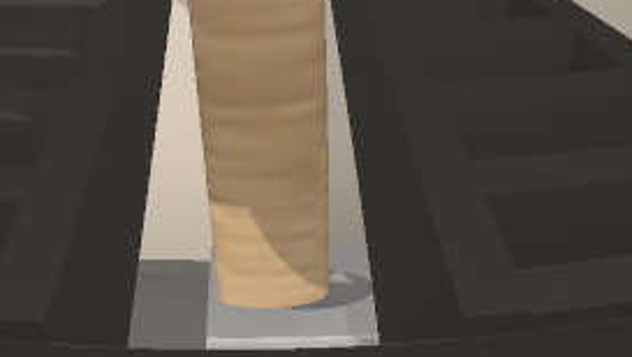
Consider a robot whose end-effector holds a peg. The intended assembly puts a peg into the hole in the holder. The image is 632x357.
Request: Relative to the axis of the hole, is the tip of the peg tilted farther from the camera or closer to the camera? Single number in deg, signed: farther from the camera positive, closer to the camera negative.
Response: -2

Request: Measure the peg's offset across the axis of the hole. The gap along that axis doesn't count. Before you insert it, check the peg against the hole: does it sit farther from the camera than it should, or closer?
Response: Closer

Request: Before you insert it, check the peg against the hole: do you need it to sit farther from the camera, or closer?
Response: Farther

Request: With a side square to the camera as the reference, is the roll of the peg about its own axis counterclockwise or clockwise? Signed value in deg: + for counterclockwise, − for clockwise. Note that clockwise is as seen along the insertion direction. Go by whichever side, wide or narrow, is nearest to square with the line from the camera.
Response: -1
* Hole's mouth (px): [310, 289]
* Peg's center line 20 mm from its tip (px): [268, 188]
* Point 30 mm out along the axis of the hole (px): [320, 127]
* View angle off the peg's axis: 44 degrees
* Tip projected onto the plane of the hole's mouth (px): [273, 296]
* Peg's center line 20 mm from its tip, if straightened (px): [276, 191]
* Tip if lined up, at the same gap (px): [310, 286]
